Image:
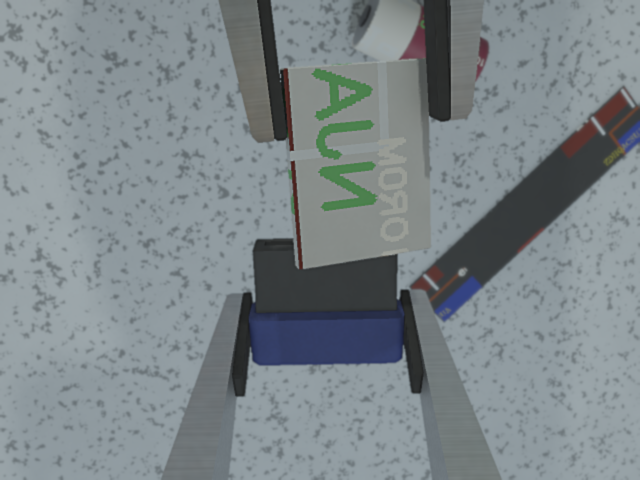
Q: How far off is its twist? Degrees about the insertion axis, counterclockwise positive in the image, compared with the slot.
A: +18
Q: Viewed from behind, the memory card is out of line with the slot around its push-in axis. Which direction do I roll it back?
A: Clockwise
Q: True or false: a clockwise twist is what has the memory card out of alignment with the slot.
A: False
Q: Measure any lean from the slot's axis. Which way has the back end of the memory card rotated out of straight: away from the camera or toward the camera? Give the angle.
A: Away from the camera, 3°
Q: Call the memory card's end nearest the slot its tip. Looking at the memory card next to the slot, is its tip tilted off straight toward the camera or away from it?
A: Its tip is tilted off toward the camera.
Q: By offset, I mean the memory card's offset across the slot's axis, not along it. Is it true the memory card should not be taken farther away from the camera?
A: No
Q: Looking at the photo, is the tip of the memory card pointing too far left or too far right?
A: It's pointing too far right.
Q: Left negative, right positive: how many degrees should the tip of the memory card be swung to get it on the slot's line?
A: -3°
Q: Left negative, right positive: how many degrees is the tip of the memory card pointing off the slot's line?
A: 3°
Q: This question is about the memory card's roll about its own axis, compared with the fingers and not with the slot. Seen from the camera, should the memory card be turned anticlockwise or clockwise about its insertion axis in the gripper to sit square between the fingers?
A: Clockwise
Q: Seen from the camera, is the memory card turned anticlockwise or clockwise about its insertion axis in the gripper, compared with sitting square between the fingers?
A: Anticlockwise
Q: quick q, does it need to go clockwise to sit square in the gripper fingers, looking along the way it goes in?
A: yes
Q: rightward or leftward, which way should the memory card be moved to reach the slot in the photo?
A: leftward
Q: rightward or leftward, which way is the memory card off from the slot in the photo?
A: rightward
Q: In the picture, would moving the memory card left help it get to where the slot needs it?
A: Yes
